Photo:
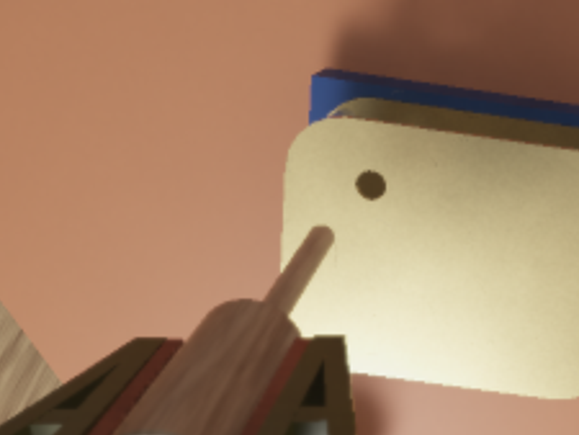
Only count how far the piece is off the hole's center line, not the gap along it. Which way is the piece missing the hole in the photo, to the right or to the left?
It's missing it to the left.
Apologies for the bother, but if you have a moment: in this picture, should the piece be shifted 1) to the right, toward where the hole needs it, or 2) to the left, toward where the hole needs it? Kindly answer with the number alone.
1
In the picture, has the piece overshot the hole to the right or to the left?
It has overshot to the left.
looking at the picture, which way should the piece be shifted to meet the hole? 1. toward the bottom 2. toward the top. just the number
2
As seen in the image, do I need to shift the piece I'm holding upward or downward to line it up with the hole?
upward
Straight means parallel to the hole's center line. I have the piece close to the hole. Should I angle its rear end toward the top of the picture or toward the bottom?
Top
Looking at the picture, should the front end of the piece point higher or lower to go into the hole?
lower
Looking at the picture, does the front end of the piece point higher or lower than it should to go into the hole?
higher
